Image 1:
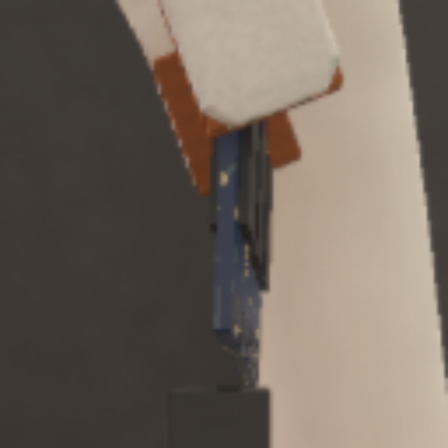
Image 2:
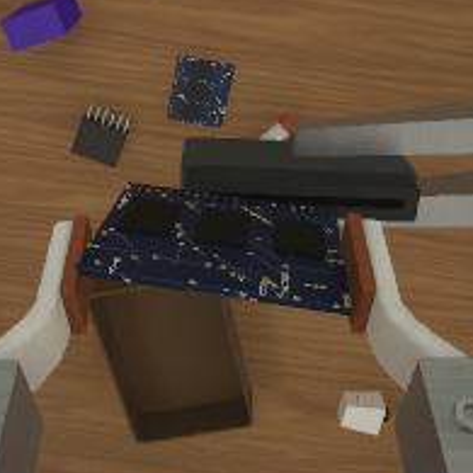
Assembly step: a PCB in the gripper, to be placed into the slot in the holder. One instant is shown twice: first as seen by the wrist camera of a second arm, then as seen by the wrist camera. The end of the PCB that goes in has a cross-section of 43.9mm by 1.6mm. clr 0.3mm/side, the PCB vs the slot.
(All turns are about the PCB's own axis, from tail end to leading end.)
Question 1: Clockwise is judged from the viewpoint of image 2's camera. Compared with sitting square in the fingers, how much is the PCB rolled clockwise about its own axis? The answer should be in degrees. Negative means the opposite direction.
6

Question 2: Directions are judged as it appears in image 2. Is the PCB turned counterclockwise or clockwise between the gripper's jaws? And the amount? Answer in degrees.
Clockwise, 6°
